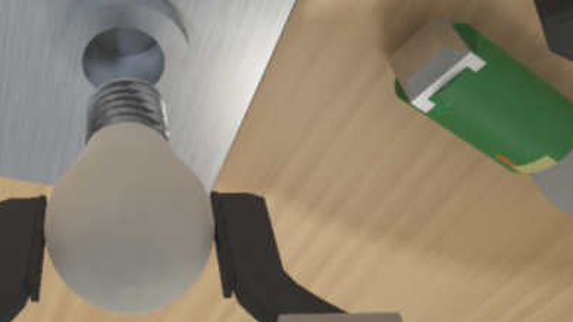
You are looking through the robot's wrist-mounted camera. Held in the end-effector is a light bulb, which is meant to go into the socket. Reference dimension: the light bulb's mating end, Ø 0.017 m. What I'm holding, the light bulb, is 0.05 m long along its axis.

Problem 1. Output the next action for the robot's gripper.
Shift the light bulb 1 mm left and 5 mm towards the camera. Then slide it straight in.
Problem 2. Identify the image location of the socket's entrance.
(123, 63)
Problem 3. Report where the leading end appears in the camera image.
(126, 106)
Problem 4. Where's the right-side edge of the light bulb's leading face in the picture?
(161, 107)
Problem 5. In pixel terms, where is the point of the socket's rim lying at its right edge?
(164, 64)
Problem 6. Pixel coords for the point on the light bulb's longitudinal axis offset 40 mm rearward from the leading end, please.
(129, 245)
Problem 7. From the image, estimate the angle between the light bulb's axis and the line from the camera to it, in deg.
35°
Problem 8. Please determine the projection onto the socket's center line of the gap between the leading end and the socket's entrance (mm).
9 mm
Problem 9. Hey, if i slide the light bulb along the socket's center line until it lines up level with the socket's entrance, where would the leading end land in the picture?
(126, 82)
